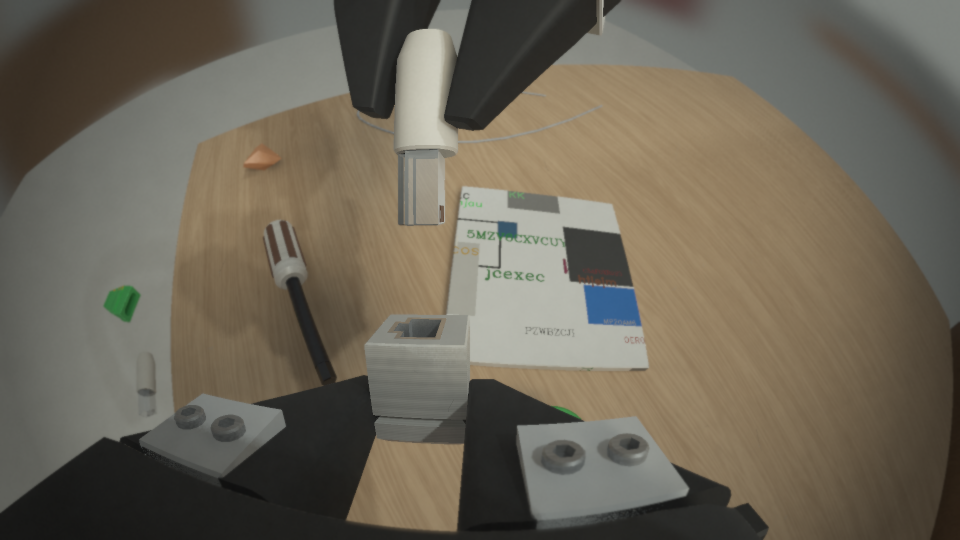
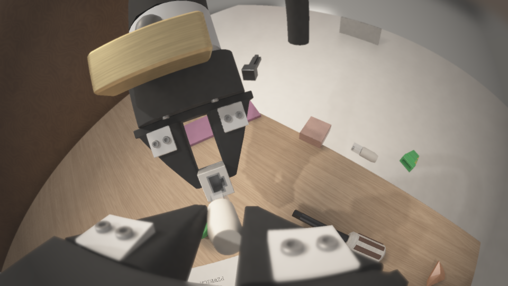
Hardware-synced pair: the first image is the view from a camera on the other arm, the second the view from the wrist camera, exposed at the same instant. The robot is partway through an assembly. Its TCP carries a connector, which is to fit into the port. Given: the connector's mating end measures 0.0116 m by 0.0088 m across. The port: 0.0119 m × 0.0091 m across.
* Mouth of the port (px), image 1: (422, 327)
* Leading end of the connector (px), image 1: (426, 224)
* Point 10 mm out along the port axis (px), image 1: (420, 281)
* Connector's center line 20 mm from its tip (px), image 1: (426, 131)
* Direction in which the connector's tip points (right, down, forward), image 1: [0.00, 0.99, 0.16]
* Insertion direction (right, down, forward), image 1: [0.00, 0.99, 0.16]
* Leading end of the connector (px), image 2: (219, 201)
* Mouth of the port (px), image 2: (216, 184)
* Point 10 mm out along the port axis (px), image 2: (217, 188)
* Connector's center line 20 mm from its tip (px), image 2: (222, 216)
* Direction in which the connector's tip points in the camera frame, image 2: [-0.24, -0.05, 0.97]
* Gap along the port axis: 21 mm
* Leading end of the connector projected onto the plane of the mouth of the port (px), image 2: (217, 190)
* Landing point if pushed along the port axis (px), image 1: (428, 321)
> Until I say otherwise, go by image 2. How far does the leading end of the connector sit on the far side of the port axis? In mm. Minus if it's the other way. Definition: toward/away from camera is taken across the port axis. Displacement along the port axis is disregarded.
4
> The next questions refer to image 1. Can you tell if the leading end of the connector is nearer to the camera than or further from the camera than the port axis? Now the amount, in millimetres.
Further, 4 mm
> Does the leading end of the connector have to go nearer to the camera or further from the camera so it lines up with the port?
Nearer
